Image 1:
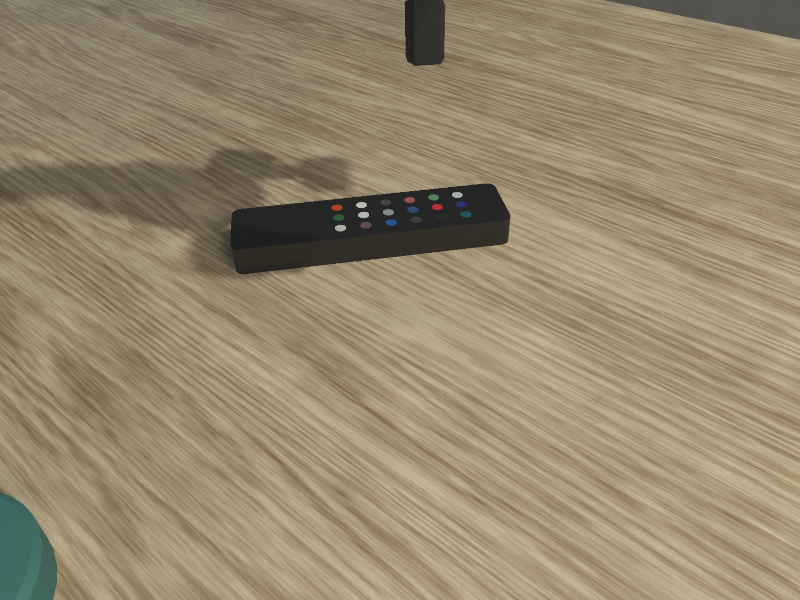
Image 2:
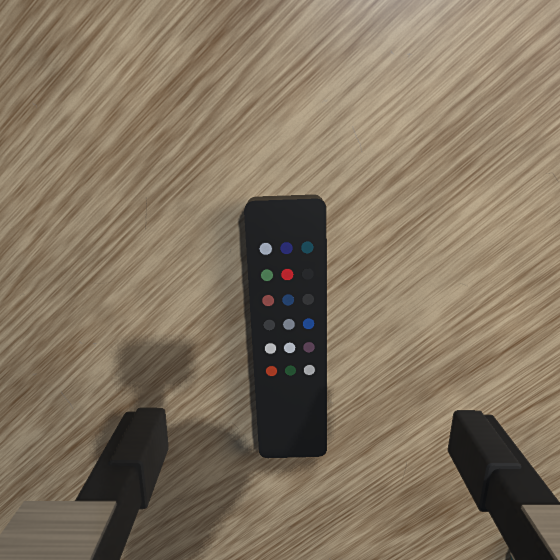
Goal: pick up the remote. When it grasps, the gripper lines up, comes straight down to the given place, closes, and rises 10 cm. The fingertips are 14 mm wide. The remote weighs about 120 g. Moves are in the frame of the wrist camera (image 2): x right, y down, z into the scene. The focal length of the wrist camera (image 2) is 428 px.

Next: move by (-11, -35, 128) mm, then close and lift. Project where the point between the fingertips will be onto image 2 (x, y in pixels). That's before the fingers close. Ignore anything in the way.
(277, 304)

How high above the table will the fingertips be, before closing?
6 mm

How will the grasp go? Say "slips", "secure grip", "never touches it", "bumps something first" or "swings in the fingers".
secure grip

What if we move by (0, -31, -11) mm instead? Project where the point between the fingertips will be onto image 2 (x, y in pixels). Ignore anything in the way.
(310, 341)

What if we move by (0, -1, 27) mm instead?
(304, 403)
